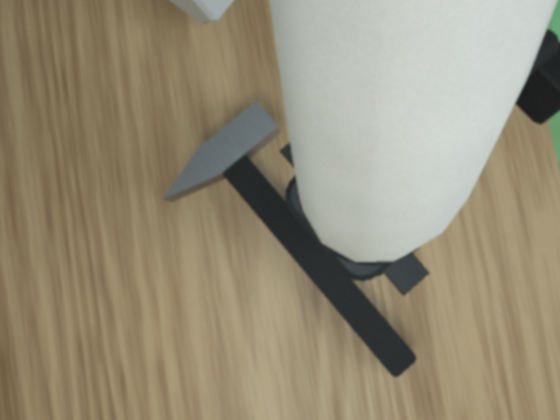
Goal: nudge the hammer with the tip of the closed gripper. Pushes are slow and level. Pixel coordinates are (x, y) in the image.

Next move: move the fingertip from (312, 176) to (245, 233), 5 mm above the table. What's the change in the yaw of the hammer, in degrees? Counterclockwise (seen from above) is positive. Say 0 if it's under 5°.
-47
